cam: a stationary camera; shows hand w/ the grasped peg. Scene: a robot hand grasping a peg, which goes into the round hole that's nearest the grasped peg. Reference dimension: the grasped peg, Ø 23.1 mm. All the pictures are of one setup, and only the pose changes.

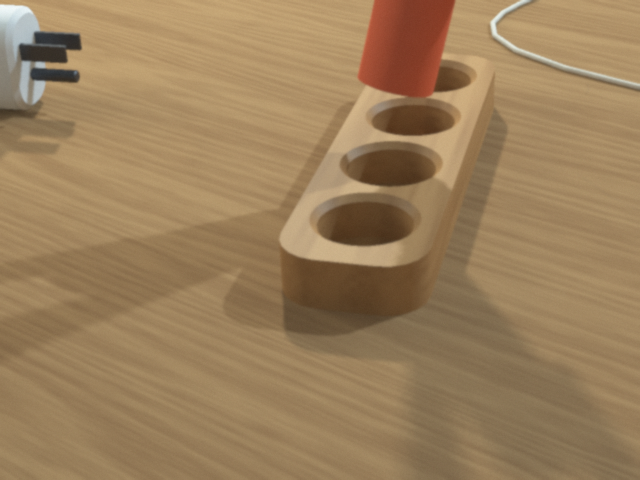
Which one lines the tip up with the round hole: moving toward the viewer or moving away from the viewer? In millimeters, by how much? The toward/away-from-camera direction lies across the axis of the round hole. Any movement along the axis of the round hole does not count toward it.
toward, 6.9 mm
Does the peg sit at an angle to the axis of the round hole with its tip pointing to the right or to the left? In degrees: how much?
left, 13.2°
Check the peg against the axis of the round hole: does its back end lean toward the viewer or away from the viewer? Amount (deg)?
away, 8.7°

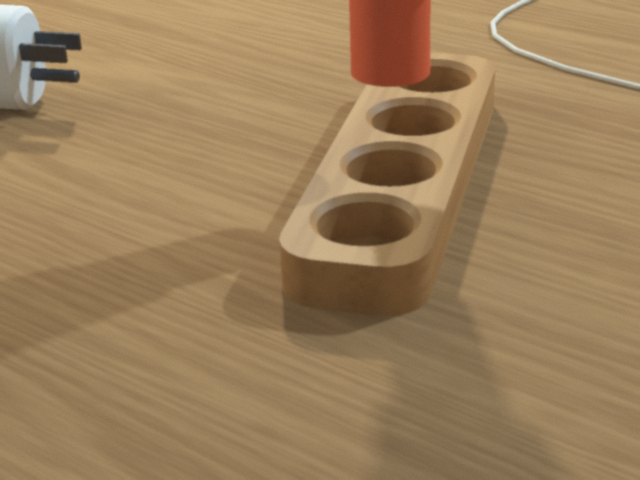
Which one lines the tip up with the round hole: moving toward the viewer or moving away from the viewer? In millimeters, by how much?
0.0 mm
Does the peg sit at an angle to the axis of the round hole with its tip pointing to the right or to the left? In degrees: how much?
0.0°
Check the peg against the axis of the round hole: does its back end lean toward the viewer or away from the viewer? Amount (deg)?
0.0°

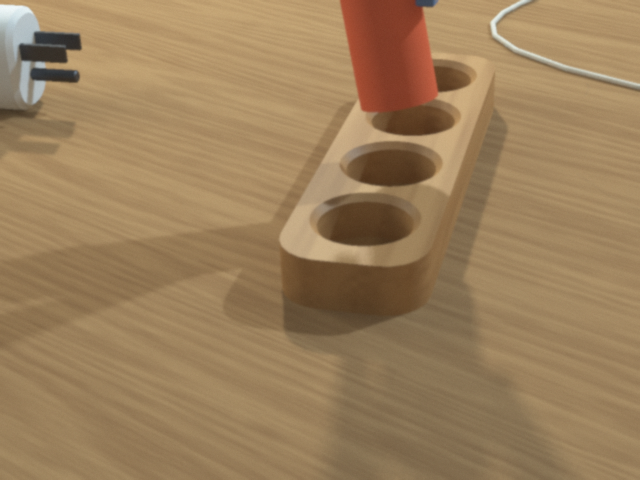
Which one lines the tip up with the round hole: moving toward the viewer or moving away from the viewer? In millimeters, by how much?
away, 0.9 mm
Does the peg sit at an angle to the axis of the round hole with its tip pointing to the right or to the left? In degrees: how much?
right, 10.0°
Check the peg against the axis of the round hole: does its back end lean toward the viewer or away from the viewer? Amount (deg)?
away, 11.6°

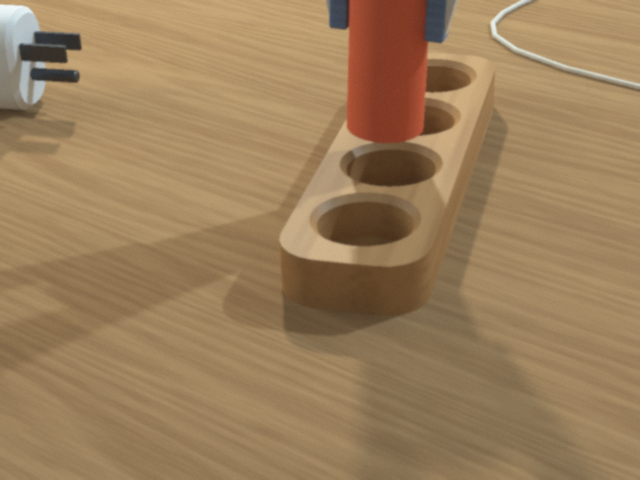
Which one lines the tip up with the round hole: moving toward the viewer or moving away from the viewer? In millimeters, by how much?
toward, 3.5 mm
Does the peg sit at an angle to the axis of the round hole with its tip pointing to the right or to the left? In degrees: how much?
left, 2.8°
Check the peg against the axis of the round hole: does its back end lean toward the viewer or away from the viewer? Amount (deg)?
toward, 1.1°

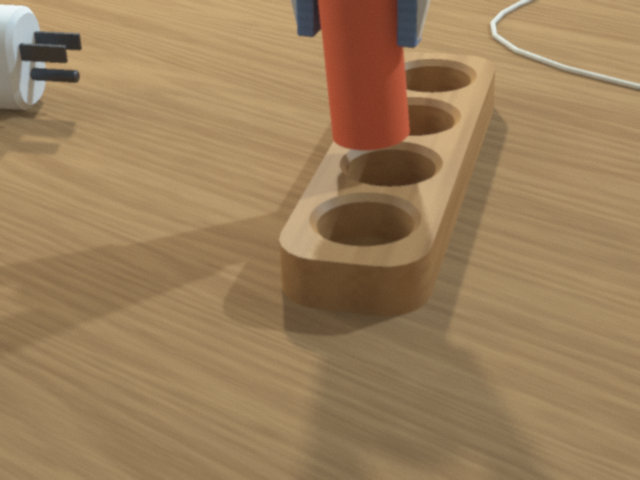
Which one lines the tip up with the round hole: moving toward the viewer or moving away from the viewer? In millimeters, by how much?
toward, 0.3 mm
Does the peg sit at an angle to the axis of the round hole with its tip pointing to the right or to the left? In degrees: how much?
right, 3.8°
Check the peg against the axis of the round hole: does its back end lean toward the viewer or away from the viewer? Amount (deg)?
away, 0.9°

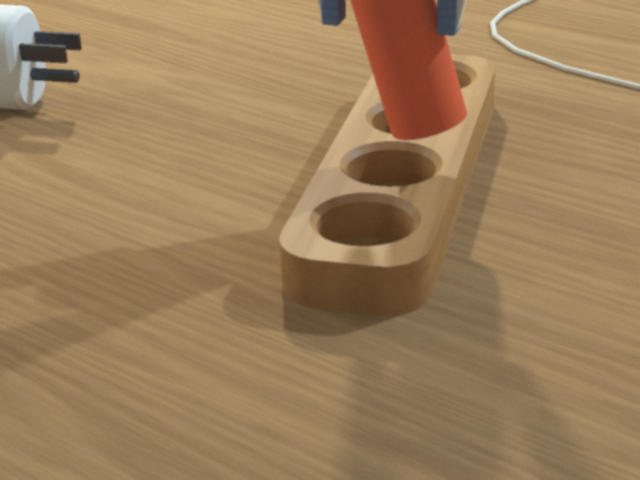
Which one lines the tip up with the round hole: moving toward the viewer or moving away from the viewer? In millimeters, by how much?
away, 2.5 mm
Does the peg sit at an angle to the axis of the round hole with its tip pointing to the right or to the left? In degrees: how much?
right, 15.9°
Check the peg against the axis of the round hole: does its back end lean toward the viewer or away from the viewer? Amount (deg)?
away, 4.6°

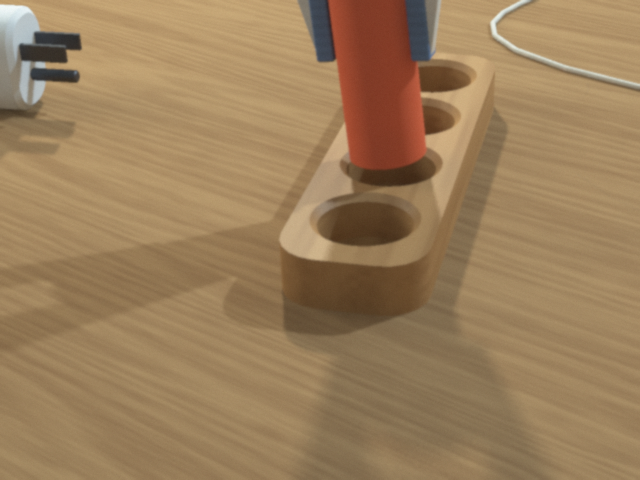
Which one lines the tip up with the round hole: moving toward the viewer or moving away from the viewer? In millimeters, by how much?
away, 2.7 mm
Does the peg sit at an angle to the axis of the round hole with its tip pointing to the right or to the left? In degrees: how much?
right, 5.7°
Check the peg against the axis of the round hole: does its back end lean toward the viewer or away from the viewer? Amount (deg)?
away, 2.0°
